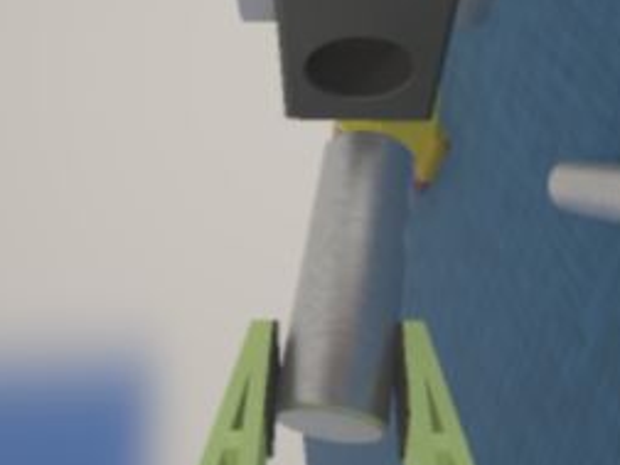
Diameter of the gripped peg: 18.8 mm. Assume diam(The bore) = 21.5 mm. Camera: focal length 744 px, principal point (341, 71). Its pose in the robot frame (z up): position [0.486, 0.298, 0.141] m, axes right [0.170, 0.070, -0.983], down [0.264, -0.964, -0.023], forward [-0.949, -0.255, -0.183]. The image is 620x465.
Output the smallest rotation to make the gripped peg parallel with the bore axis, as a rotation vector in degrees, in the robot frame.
[6, 6, -3]
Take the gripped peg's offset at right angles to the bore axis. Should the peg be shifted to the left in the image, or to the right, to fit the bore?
It should be shifted to the left.
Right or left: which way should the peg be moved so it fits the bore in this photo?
left
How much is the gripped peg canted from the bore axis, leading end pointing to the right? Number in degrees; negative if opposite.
8
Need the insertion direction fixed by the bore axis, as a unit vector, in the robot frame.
[-0.75, 0.65, -0.09]
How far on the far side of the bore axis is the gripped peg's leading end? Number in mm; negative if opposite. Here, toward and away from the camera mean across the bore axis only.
10.7
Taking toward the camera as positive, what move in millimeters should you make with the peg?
10.7 mm
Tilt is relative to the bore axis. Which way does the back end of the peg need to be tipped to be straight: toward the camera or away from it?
The back end needs to be tipped away from the camera.
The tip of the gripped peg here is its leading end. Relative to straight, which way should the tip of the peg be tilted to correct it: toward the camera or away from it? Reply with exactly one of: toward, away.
toward
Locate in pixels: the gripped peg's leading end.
(370, 154)
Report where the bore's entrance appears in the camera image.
(360, 71)
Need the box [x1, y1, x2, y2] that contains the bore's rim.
[306, 38, 414, 99]
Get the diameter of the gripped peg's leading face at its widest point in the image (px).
84
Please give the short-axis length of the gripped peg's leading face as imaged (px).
45
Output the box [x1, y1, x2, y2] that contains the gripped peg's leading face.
[328, 130, 412, 177]
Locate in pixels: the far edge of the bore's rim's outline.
(360, 99)
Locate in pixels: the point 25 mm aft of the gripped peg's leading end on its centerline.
(352, 271)
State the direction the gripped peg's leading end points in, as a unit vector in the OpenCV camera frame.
[0.15, -0.77, 0.62]
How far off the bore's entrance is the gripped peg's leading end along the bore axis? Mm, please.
13.1 mm
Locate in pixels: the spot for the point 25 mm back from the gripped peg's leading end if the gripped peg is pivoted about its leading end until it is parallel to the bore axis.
(371, 276)
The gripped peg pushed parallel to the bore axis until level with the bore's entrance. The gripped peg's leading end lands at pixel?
(369, 99)
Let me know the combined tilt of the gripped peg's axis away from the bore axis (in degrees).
9
